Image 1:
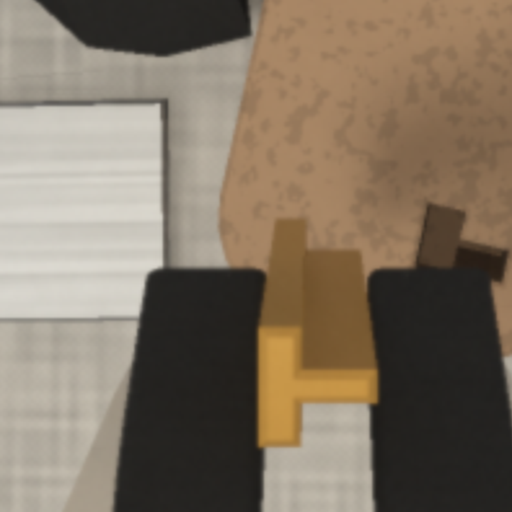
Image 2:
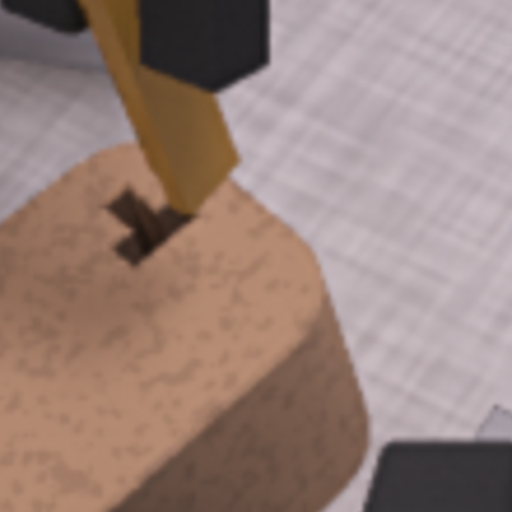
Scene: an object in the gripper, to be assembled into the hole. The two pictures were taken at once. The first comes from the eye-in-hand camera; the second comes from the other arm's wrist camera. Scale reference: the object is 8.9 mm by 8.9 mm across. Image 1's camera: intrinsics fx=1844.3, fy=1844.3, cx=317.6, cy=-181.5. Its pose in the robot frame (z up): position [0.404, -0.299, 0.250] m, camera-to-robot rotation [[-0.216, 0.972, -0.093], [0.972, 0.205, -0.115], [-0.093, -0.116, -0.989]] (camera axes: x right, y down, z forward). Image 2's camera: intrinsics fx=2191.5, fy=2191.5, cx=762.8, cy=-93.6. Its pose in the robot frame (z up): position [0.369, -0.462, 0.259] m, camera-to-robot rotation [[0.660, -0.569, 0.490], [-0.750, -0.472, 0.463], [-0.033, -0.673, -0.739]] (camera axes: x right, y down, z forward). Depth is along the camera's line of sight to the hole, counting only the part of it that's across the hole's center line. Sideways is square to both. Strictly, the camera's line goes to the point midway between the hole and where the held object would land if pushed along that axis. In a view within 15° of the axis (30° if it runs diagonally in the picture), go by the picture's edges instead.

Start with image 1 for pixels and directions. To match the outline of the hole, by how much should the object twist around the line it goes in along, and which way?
Clockwise, 12°.
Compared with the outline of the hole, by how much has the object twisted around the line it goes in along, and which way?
Anticlockwise, 12°.
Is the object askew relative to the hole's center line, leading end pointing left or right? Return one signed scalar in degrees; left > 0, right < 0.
+5
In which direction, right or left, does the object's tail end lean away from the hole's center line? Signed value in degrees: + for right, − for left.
+5
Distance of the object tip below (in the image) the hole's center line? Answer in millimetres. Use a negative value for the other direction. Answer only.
-1.7
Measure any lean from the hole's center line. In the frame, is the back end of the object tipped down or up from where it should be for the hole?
down
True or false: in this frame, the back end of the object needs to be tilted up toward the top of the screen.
True
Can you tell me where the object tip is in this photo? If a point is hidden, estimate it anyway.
(318, 260)
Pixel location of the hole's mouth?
(462, 257)
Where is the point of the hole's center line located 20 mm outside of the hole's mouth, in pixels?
(459, 280)
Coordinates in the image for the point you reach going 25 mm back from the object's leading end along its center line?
(318, 309)
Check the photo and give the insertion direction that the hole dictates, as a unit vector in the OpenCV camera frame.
[0.09, 0.12, 0.99]
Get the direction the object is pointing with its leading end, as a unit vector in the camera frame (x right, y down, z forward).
[0.00, 0.06, 1.00]
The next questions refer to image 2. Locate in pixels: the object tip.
(188, 180)
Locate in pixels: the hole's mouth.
(140, 217)
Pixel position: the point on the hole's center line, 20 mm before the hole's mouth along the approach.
(98, 120)
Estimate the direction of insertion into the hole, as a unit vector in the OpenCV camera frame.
[0.03, 0.67, 0.74]
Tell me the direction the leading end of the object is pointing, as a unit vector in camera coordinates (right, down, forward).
[0.09, 0.74, 0.67]
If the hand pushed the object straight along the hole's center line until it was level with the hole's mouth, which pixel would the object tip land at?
(225, 274)
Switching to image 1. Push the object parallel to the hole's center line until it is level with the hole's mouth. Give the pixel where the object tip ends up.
(333, 240)
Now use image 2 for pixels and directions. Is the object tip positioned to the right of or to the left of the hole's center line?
Right
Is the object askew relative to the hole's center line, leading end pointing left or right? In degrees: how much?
0°
